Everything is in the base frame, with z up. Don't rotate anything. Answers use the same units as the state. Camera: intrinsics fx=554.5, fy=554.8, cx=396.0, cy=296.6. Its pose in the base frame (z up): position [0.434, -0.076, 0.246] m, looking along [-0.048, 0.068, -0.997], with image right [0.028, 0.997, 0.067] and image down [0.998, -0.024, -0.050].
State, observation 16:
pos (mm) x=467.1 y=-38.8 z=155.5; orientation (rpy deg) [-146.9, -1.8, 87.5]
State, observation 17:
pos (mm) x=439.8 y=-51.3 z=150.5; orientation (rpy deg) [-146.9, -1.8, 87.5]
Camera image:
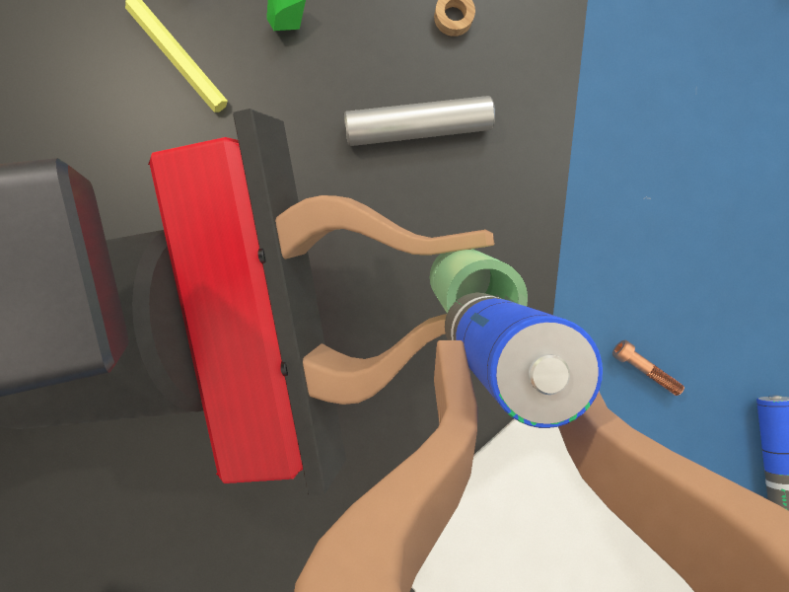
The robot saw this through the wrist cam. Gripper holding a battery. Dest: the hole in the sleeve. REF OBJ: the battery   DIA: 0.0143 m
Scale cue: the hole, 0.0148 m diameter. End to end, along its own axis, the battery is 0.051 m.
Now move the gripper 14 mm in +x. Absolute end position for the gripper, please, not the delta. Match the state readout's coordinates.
x=453.8 y=-51.3 z=150.5

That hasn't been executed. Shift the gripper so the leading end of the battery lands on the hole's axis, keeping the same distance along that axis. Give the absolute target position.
x=436.3 y=-47.1 z=151.4

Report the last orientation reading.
[-146.9, -1.8, 87.5]
